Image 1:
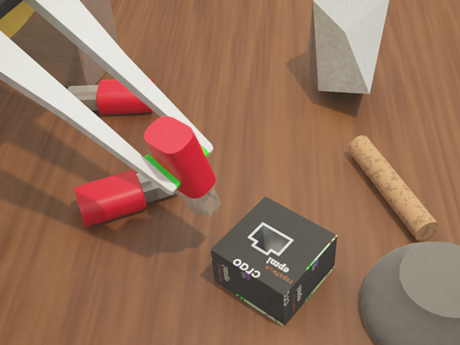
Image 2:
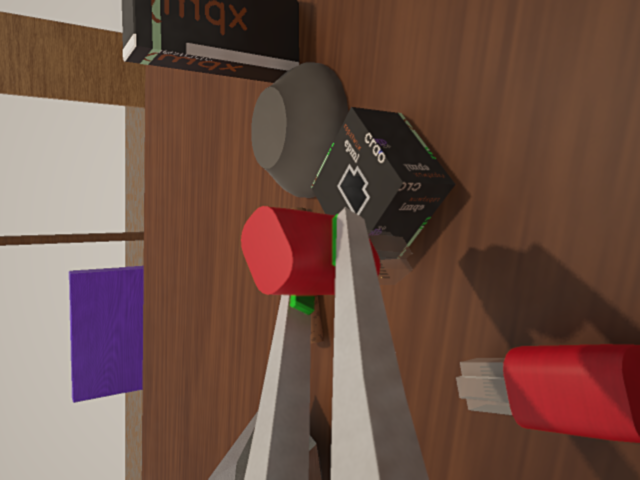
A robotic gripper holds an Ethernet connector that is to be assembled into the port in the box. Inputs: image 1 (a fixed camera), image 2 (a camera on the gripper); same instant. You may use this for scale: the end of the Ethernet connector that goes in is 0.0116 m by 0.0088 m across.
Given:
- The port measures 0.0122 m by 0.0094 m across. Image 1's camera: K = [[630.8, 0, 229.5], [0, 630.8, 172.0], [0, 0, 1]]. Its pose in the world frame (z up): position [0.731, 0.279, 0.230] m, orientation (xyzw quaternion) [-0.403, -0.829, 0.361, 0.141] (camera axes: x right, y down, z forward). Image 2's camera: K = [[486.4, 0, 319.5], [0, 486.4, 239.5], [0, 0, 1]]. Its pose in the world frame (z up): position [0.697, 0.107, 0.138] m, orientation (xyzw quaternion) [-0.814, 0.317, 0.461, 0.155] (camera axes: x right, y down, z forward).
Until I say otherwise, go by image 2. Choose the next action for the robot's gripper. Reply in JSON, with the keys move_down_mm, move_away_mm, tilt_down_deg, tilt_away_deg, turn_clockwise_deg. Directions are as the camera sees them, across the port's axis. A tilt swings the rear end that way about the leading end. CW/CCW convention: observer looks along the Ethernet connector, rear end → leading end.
{"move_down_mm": -18.4, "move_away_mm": 21.1, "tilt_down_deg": 6, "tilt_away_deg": 13, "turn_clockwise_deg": -3}
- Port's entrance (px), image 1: (270, 238)
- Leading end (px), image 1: (204, 203)
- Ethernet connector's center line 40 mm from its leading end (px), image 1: (169, 135)
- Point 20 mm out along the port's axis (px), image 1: (269, 200)
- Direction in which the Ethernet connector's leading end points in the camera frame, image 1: [0.26, 0.58, 0.77]
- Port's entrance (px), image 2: (353, 191)
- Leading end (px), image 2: (393, 258)
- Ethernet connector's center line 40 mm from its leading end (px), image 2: (268, 249)
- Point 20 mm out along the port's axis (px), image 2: (292, 190)
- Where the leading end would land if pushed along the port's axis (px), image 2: (403, 257)
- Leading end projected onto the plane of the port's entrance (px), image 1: (205, 209)

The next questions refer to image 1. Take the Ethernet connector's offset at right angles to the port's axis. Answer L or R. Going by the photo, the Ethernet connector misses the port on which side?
L

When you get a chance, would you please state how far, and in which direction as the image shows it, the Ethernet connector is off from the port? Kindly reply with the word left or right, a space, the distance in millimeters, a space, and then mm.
left 23 mm
